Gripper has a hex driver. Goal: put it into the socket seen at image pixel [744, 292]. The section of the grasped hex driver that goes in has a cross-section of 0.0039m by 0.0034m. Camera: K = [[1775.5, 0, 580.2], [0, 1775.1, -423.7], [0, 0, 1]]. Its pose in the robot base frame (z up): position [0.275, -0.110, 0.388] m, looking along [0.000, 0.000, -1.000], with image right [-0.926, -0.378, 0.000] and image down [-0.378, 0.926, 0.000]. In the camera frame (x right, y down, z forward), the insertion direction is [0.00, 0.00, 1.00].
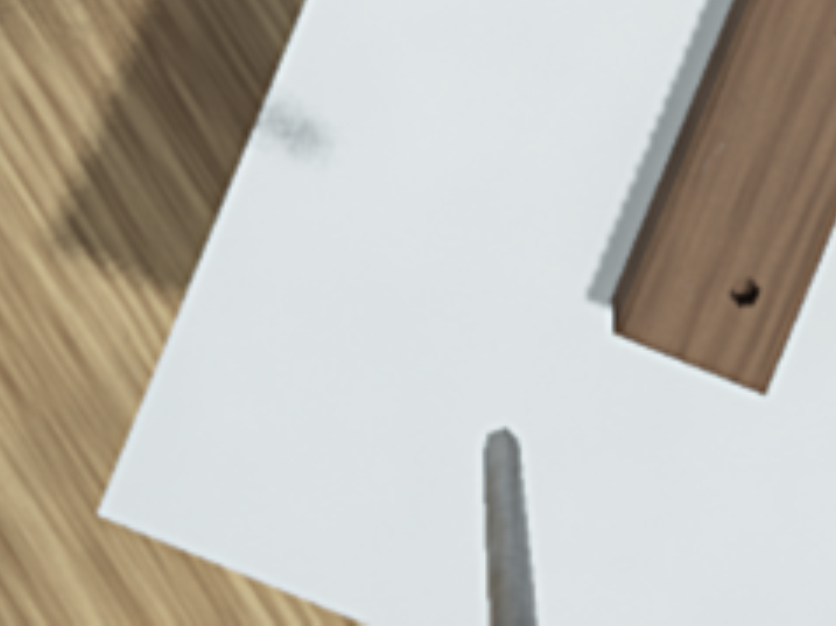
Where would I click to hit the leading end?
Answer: (501, 446)
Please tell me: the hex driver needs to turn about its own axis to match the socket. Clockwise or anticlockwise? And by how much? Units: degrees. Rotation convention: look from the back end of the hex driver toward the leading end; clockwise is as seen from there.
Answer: Hard to tell from this view: somewhere between 18 degrees clockwise and 12 degrees anticlockwise. A closer look or another angle would help.
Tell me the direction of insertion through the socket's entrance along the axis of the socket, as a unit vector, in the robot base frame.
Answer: [0.00, 0.00, -1.00]
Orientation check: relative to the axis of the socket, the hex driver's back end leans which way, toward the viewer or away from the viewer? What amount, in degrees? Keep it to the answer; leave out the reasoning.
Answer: 7 degrees toward
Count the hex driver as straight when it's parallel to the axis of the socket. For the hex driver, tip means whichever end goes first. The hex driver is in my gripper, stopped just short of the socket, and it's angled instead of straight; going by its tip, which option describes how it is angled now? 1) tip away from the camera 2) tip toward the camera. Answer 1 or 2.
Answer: 1
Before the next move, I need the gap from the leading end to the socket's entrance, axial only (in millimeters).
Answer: 79
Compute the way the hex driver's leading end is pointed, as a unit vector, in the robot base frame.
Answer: [0.01, 0.15, -0.99]
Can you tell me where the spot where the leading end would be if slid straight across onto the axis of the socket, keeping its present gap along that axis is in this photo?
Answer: (818, 611)
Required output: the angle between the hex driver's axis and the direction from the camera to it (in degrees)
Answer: 18
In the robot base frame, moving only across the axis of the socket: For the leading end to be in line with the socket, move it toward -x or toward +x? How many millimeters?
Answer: 36 mm -x
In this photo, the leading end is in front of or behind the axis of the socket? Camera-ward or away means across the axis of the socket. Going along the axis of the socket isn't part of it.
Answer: in front
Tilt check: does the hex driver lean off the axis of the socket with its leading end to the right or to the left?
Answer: left
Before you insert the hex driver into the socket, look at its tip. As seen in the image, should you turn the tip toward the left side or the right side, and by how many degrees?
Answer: The right side, 5 degrees
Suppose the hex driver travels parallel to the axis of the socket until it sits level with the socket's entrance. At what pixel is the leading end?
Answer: (525, 177)
